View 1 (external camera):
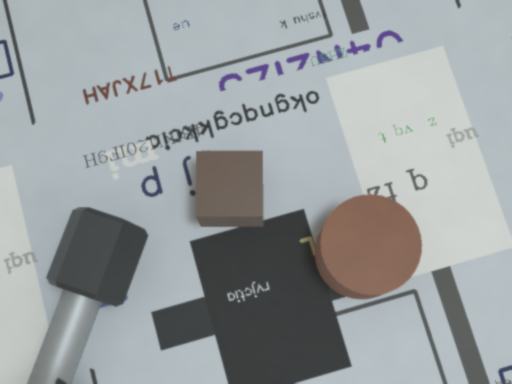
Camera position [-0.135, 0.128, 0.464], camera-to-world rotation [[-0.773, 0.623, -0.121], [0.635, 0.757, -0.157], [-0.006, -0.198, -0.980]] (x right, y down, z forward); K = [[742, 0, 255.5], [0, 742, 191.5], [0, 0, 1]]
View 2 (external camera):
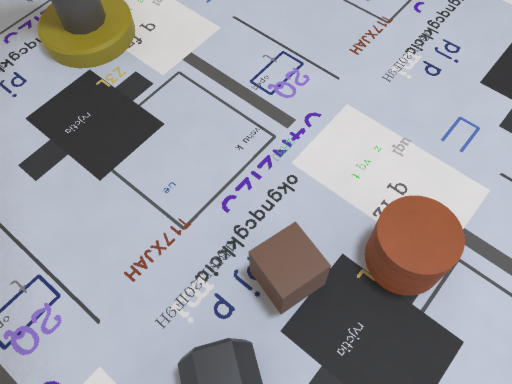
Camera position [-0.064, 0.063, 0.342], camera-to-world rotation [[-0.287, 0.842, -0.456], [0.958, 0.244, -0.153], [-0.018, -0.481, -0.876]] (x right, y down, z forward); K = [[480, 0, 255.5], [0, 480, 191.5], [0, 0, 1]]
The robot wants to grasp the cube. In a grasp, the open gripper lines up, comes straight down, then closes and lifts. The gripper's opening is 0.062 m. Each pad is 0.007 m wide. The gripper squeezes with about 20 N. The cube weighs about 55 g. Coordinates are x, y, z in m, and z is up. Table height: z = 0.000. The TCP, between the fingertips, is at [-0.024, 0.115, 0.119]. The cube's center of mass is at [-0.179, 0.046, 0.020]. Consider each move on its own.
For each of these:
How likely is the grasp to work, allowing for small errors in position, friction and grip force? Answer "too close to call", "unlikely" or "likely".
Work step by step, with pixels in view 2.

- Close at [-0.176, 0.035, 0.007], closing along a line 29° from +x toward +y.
Open fingertips: [262, 236] and [281, 316]
Their height above the table: 0.007 m
Way in: clear.
The fingers overlap it by 0.032 m from their tips.
Width at the pads: 0.042 m
Once gripped, the pads press on it about 10° from head-on.
Weight: about 55 g
Center of mass: [288, 268], 0.013 m horizontally from the middle of where it's gripped
The pads can hold that.
Answer: likely

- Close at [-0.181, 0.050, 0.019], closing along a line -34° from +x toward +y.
Open fingertips: [260, 294] and [326, 241]
Their height above the table: 0.019 m
Way in: clear.
The fingers overlap it by 0.021 m from their tips.
Width at the pads: 0.039 m
Once gripped, the pads press on it head-on.
Weight: about 55 g
Center of mass: [288, 268], 0.002 m horizontally from the middle of where it's gripped
The pads can hold that.
Answer: likely

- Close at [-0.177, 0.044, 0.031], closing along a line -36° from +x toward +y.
Open fingertips: [249, 292] and [320, 238]
Their height above the table: 0.031 m
Way in: clear.
The fingers overlap it by 0.009 m from their tips.
Width at the pads: 0.039 m
Once gripped, the pads press on it head-on.
Weight: about 55 g
Center of mass: [288, 268], 0.001 m horizontally from the middle of where it's gripped
The pads can hold that.
Answer: likely

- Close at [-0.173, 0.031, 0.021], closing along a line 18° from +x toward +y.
Open fingertips: [263, 229] and [267, 314]
Their height above the table: 0.021 m
Way in: clear.
The fingers overlap it by 0.019 m from their tips.
They meet a corner or a slope.
That's too steep for friction to hold.
Answer: unlikely

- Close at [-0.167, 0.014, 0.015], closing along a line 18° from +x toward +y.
Open fingertips: [239, 233] and [240, 317]
Their height above the table: 0.015 m
Way in: clear.
Between the pads: nothing. They close 0.003 m to the side of it.
Answer: unlikely

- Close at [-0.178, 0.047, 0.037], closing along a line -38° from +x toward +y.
Open fingertips: [252, 288] and [326, 237]
Their height above the table: 0.037 m
Way in: clear.
The fingers overlap it by 0.003 m from their tips.
Width at the pads: 0.039 m
Once gripped, the pads press on it head-on.
Weight: about 55 g
Center of mass: [288, 268], 0.002 m horizontally from the middle of where it's gripped
The pads can hold that.
Answer: likely

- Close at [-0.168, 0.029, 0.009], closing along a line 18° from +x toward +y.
Open fingertips: [259, 241] and [262, 325]
Their height above the table: 0.009 m
Way in: clear.
The fingers overlap it by 0.031 m from their tips.
They meet a corner or a slope.
That's too steep for friction to hold.
Answer: unlikely

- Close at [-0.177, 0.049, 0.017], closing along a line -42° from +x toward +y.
Open fingertips: [254, 295] and [327, 250]
Their height above the table: 0.017 m
Way in: clear.
The fingers overlap it by 0.022 m from their tips.
Width at the pads: 0.039 m
Once gripped, the pads press on it head-on.
Weight: about 55 g
Center of mass: [288, 268], 0.003 m horizontally from the middle of where it's gripped
The pads can hold that.
Answer: likely
